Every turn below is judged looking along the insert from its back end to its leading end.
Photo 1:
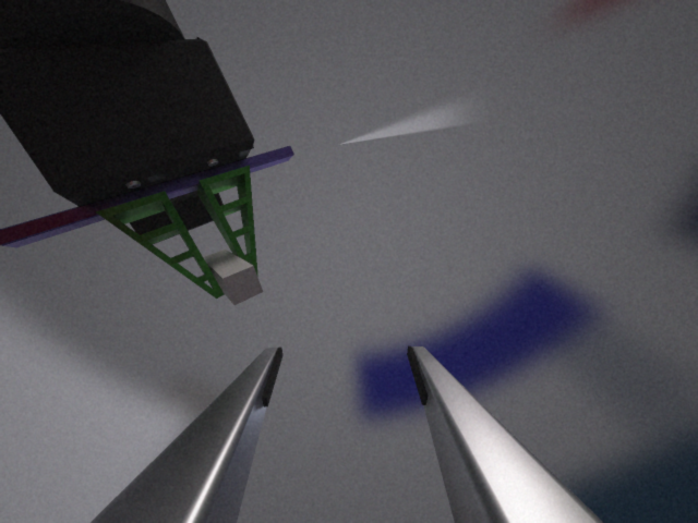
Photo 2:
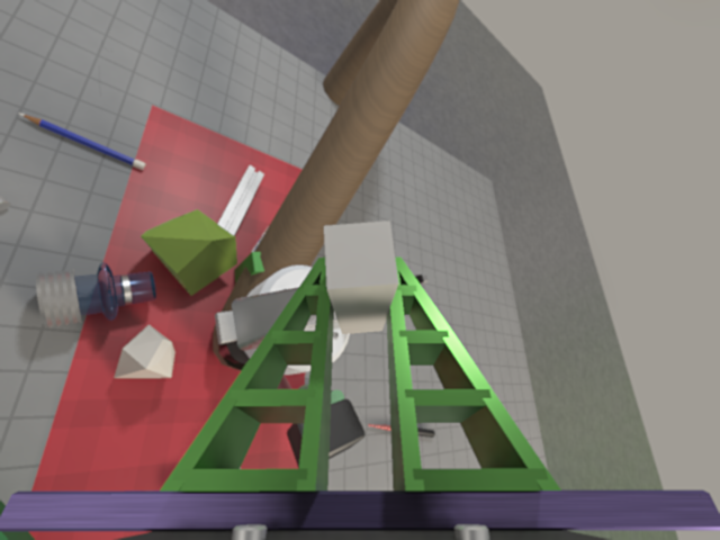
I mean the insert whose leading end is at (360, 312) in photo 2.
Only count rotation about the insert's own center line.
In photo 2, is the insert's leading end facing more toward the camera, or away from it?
Away
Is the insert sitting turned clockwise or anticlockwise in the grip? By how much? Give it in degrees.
5° anticlockwise
